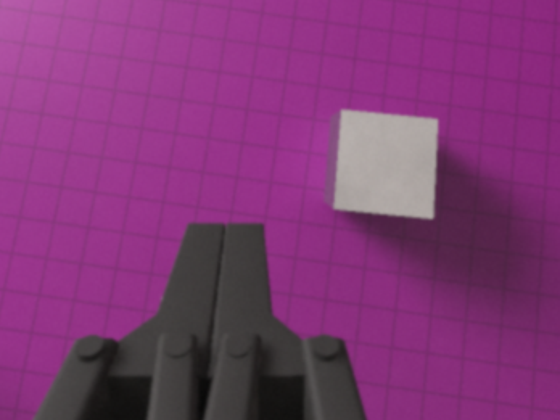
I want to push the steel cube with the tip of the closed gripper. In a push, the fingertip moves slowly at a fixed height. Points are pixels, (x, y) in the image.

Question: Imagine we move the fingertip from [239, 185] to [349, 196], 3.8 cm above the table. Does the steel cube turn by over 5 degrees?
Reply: Yes.

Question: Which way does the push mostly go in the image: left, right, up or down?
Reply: right
